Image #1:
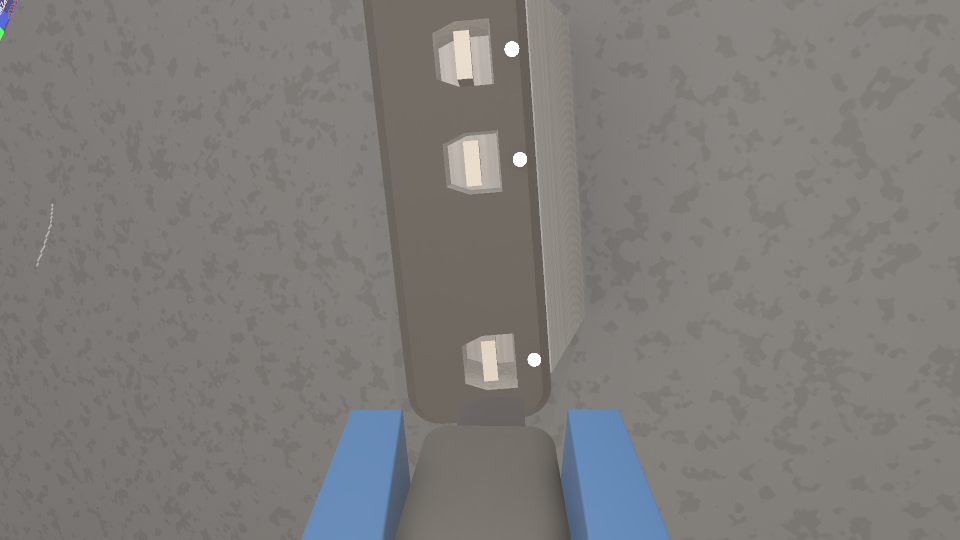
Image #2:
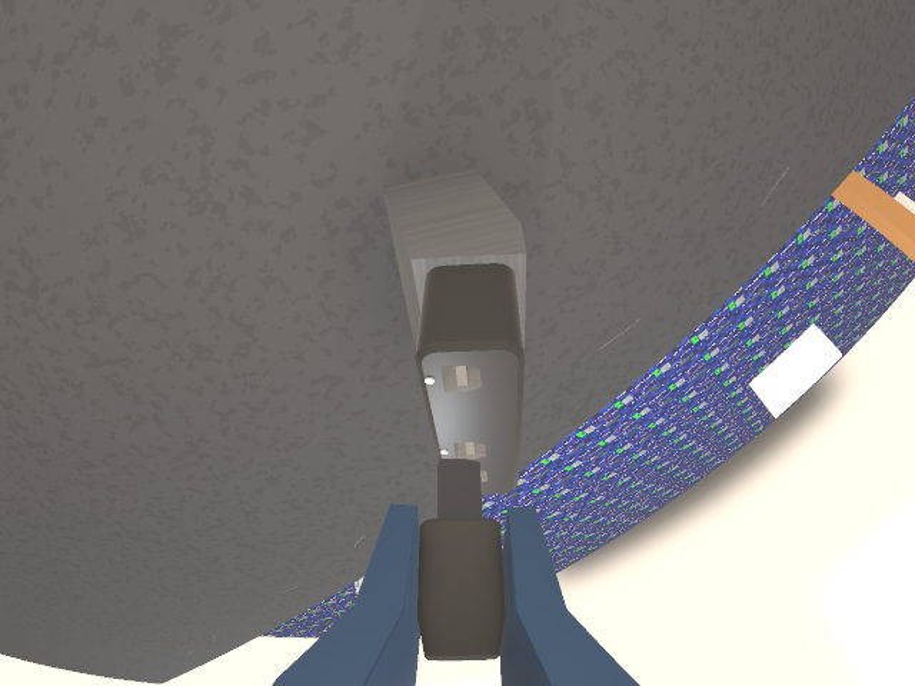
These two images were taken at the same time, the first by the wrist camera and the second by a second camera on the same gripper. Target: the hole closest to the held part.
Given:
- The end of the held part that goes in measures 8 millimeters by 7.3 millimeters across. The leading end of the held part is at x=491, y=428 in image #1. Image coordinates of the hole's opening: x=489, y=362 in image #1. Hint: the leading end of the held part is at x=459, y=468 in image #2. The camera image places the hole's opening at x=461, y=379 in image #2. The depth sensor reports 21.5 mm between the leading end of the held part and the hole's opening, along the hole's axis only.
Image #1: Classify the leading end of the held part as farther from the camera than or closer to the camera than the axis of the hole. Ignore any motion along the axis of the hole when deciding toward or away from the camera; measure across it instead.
Farther

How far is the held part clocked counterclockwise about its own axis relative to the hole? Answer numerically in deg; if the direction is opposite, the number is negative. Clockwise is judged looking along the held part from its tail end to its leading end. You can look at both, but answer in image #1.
-5

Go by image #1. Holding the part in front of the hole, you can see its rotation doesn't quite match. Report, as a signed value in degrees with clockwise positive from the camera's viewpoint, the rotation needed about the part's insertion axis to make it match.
-5 degrees

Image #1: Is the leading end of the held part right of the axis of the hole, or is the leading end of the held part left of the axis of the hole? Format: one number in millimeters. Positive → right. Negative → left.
0.0

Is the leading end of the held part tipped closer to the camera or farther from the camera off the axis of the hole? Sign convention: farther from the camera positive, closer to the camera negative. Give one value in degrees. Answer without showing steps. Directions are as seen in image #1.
0

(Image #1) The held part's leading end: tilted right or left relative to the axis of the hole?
Right
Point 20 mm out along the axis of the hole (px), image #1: x=491, y=418
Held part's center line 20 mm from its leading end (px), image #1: x=486, y=530
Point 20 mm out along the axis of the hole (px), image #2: x=459, y=463
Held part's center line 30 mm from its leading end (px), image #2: x=461, y=636
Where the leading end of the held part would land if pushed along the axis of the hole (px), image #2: x=461, y=377
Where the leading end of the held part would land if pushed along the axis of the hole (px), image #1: x=490, y=366

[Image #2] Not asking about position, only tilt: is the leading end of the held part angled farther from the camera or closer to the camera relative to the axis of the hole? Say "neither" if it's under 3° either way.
neither
